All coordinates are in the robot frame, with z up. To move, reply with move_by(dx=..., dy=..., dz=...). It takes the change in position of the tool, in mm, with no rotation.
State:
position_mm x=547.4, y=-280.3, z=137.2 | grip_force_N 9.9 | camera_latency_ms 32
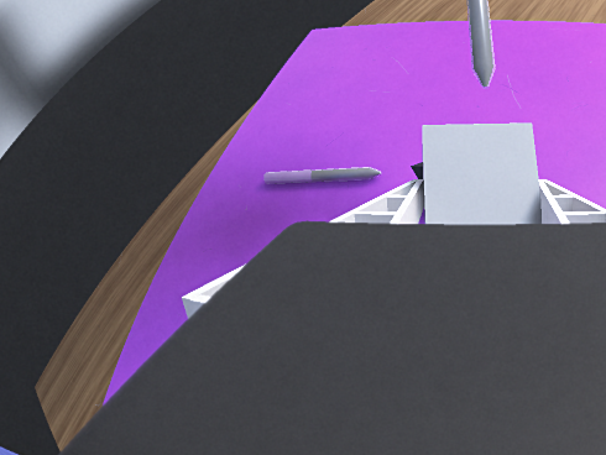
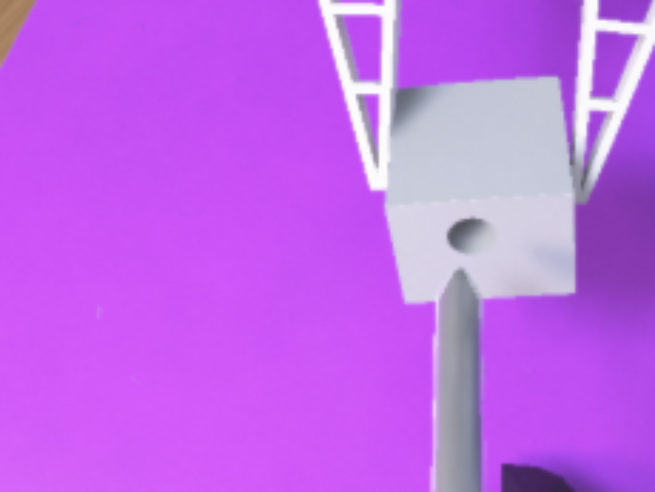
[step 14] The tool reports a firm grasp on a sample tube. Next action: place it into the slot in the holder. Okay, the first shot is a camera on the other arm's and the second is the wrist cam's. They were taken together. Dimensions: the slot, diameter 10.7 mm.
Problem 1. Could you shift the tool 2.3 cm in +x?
move_by(dx=23.0, dy=0.0, dz=0.0)
